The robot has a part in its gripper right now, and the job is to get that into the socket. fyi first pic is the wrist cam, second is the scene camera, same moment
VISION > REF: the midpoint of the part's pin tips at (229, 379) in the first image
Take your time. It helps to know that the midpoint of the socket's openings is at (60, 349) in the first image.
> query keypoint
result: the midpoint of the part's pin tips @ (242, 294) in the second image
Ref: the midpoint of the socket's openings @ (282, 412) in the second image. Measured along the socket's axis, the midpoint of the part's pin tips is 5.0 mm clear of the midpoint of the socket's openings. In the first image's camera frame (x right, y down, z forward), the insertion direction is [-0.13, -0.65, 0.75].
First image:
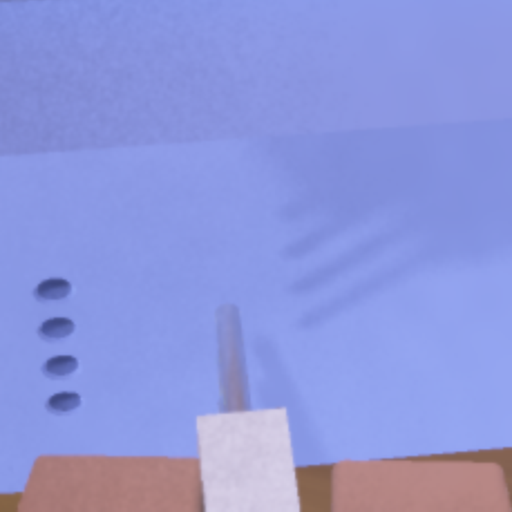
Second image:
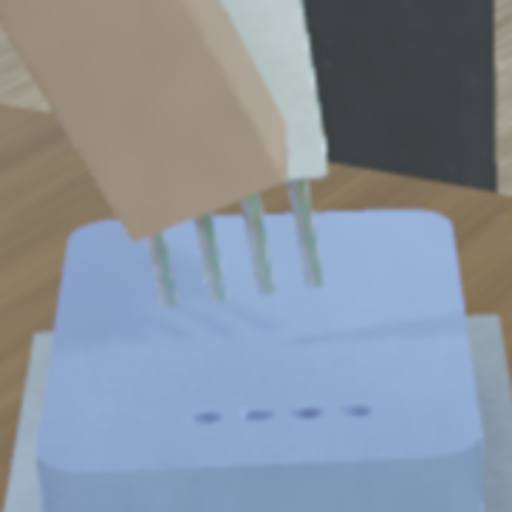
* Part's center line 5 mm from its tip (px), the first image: (236, 449)
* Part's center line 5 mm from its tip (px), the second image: (231, 231)
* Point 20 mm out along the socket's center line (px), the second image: (268, 145)
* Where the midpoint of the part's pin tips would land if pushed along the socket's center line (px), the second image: (246, 357)
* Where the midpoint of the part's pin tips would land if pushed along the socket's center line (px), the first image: (222, 307)
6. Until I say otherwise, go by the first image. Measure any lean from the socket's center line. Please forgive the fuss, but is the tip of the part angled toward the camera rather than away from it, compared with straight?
No
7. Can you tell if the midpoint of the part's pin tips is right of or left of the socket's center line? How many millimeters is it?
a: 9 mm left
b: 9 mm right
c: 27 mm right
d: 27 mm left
b
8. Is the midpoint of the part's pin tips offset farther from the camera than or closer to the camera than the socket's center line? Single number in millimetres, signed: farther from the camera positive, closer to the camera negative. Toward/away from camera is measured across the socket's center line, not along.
-3
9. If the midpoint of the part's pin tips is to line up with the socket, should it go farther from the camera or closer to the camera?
Farther
